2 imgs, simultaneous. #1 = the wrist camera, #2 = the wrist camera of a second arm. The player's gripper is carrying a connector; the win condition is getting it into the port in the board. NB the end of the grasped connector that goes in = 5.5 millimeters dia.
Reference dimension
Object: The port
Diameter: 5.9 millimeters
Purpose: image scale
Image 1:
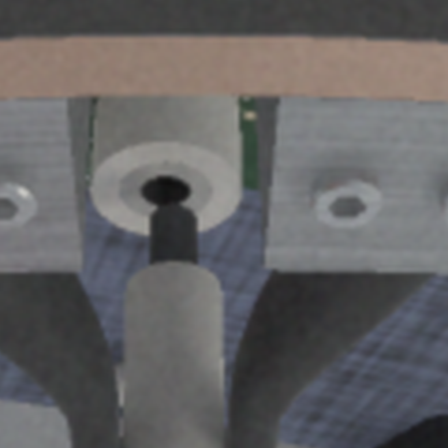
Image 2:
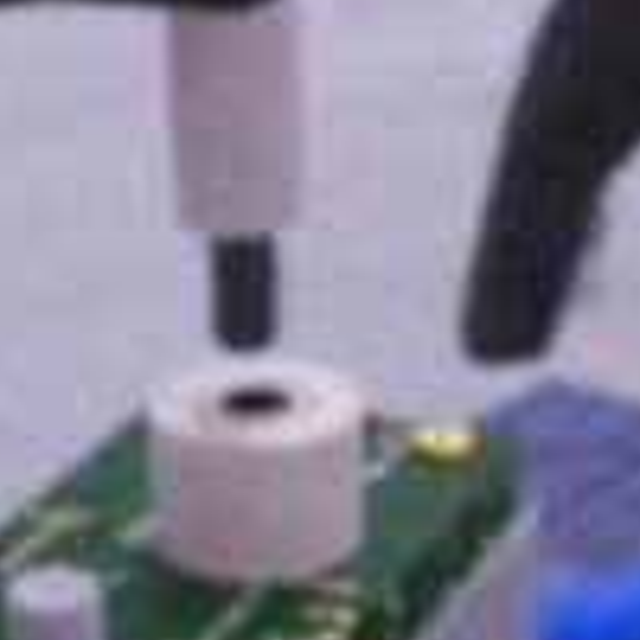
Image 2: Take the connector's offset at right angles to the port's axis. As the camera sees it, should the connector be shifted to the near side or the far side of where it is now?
the near side
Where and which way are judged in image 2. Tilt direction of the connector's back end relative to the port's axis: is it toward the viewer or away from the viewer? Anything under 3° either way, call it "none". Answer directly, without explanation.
none
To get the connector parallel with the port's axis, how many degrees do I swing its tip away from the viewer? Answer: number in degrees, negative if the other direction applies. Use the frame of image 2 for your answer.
+1
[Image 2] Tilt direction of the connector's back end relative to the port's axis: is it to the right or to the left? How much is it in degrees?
1° left
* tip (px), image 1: (173, 214)
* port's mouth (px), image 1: (165, 191)
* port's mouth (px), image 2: (255, 402)
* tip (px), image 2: (246, 346)
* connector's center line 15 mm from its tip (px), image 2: (238, 166)
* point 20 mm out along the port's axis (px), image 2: (251, 165)
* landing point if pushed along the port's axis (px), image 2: (247, 396)
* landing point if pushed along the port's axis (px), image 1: (173, 185)
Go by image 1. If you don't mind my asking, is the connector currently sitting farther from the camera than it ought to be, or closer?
closer
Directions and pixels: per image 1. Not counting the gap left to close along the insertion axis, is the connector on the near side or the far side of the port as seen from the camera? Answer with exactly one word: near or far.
near
